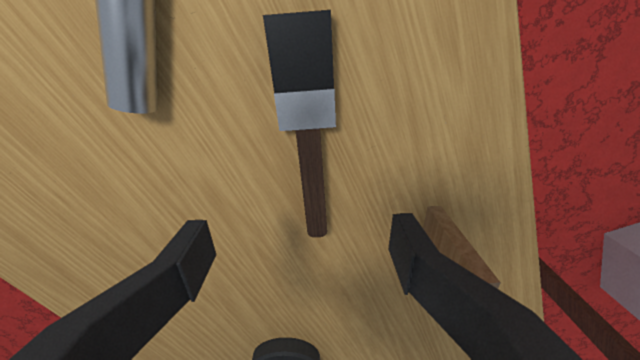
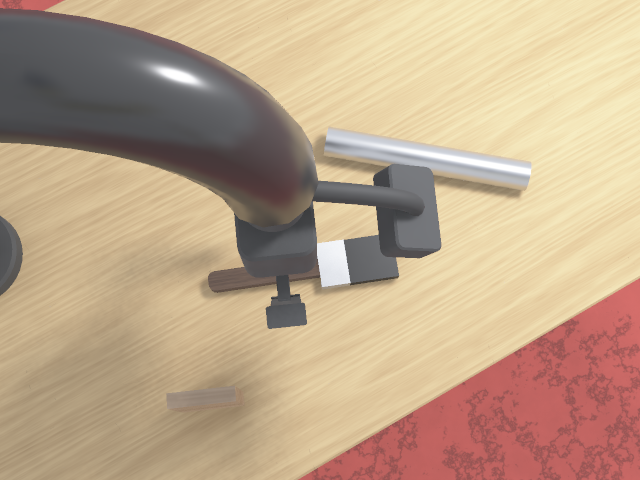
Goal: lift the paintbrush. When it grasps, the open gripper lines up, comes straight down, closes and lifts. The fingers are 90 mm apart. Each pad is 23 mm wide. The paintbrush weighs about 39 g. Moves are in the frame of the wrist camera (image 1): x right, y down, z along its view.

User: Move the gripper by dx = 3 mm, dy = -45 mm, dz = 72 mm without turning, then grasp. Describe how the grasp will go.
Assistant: It's held firmly, and lifts cleanly.

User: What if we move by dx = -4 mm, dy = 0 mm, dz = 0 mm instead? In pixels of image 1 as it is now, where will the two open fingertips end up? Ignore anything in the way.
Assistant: (203, 238) and (381, 232)

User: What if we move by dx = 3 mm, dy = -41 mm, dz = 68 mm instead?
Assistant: (253, 165) and (370, 161)

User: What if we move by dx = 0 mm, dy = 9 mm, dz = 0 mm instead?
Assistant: (212, 254) and (390, 249)

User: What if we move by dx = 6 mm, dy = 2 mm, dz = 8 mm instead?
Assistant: (229, 238) and (396, 233)
